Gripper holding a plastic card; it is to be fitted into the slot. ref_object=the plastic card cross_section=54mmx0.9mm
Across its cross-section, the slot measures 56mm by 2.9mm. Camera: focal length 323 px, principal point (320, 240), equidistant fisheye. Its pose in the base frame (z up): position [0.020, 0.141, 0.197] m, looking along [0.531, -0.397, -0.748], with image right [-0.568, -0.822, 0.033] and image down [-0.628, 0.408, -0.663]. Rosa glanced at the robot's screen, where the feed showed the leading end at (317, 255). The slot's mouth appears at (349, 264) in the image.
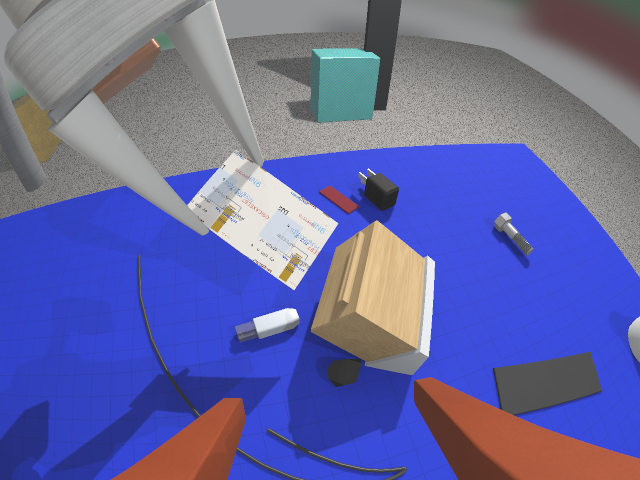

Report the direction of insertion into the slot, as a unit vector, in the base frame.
[-0.63, -0.54, -0.56]

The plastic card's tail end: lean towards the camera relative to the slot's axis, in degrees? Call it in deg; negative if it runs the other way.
-12

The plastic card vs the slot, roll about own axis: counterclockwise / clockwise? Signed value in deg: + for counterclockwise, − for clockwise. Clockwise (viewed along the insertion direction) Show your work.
Across its leading end, its midline runs from (295, 288) to (337, 225)
Matched to the slot, that would run from (300, 284) to (331, 231)
So it's rolled about 23° clockwise
Answer: -23

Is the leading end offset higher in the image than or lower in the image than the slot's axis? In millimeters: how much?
Lower, 7.6 mm

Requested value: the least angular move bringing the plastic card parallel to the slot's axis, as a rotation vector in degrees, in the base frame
[2, -9, 7]
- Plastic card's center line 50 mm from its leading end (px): (253, 210)
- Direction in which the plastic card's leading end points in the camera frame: [0.81, 0.58, 0.10]
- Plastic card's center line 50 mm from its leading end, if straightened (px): (252, 211)
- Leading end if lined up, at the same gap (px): (324, 246)
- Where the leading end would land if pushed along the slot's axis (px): (341, 272)
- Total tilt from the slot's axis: 12°
